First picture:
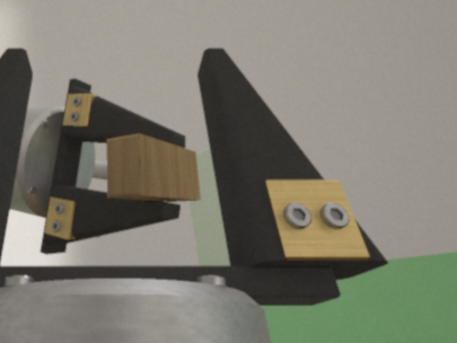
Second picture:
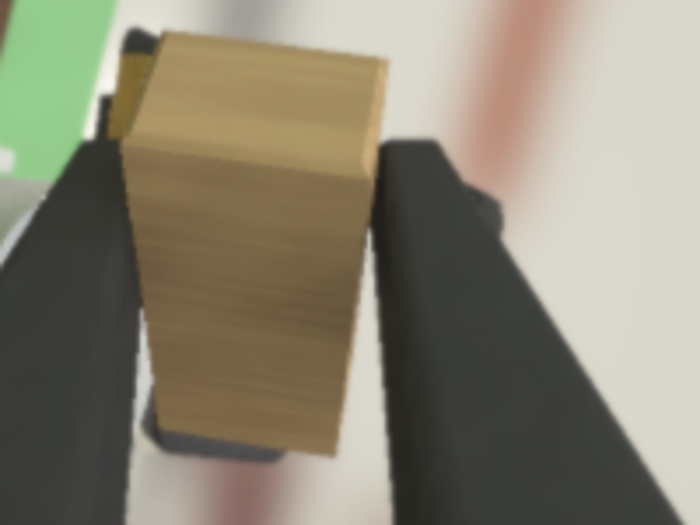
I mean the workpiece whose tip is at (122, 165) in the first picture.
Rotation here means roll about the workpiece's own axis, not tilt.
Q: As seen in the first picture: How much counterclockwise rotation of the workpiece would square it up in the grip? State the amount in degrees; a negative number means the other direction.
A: -11

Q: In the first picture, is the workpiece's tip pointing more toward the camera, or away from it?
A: Toward

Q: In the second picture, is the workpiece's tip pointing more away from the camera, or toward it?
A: Away
